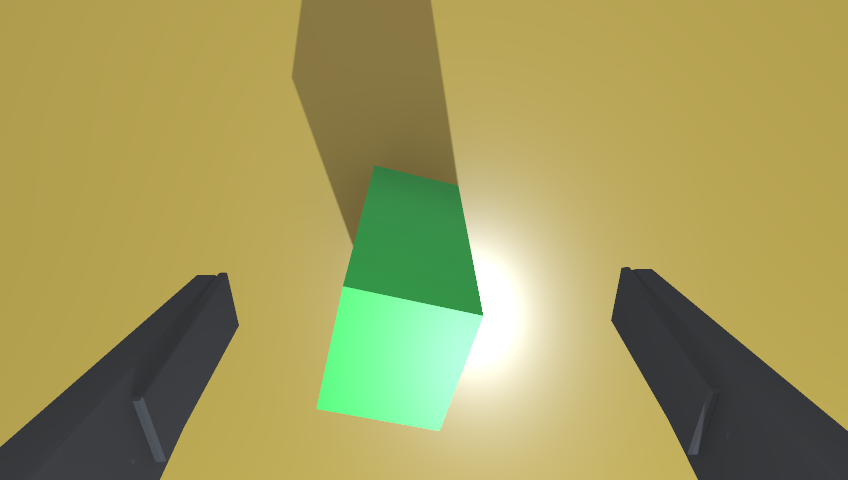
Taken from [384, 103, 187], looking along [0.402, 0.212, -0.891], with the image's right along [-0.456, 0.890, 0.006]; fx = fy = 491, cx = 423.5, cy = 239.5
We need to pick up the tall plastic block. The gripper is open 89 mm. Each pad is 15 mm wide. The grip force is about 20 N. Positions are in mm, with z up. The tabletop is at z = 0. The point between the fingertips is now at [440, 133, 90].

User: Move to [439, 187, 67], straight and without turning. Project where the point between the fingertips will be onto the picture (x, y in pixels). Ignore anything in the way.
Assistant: [585, 317]

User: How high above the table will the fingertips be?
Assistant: 67 mm

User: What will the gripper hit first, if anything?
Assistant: The tall plastic block

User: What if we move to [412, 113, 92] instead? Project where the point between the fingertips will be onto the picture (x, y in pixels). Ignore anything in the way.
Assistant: [397, 157]

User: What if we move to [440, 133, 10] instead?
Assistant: [423, 178]

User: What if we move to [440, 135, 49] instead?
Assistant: [428, 223]

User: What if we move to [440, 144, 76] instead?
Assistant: [461, 281]

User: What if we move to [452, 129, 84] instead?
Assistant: [387, 311]

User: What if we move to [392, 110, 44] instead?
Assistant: [428, 30]

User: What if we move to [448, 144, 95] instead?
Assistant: [450, 350]

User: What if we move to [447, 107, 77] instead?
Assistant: [320, 246]
